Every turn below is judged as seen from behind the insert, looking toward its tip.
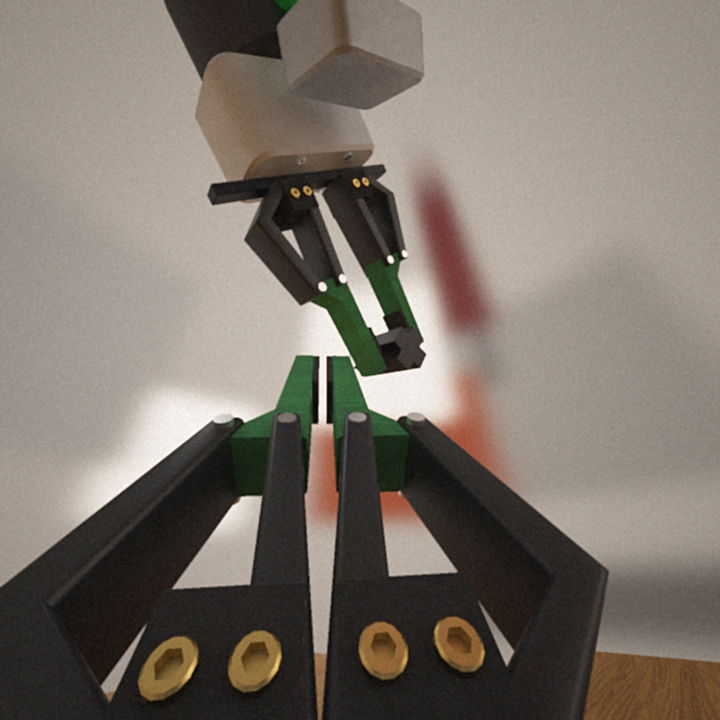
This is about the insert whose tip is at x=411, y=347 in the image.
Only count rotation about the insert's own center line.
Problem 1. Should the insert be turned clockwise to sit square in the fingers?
no
